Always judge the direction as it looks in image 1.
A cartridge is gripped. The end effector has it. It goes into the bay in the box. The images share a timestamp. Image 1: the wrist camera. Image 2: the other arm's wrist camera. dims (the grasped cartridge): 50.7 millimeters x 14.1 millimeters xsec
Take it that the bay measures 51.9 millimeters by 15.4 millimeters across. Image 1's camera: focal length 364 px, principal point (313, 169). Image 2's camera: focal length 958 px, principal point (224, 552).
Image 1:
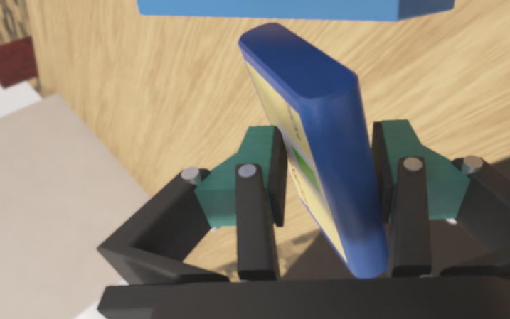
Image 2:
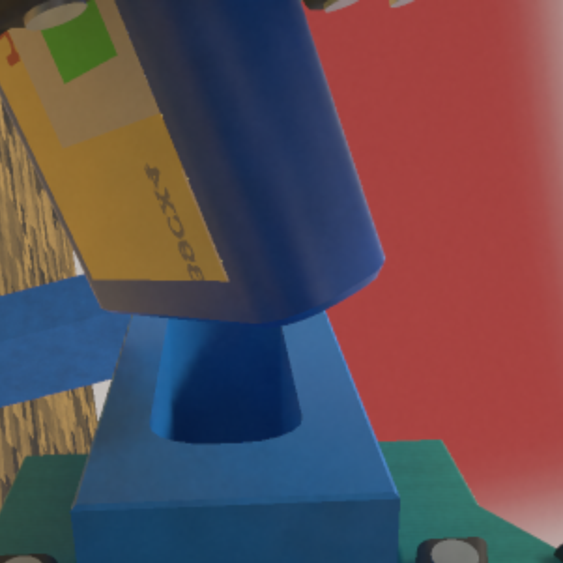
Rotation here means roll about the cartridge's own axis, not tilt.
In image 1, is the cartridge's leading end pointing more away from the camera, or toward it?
Toward
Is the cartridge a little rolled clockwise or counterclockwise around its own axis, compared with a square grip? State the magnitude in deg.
Counterclockwise, 27°
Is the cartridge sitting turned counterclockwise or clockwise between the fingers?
Counterclockwise
